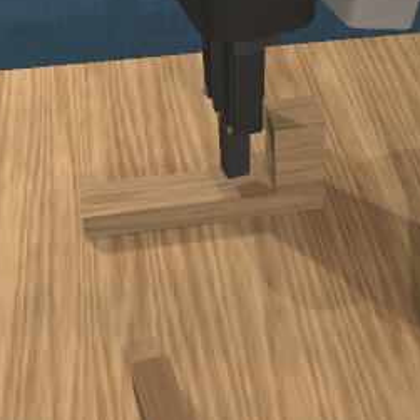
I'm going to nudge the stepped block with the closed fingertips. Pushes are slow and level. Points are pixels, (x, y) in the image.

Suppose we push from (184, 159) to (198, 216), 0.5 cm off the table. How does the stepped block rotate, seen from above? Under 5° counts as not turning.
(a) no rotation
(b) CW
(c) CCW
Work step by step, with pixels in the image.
In the image, it goes mostly down.
The center of mass is at (236, 177). Projected to the push's height, it's at (237, 195).
The push's line passes left of the center of mass.
Pushing down, left of the center of mass, turns it counterclockwise.
Answer: c
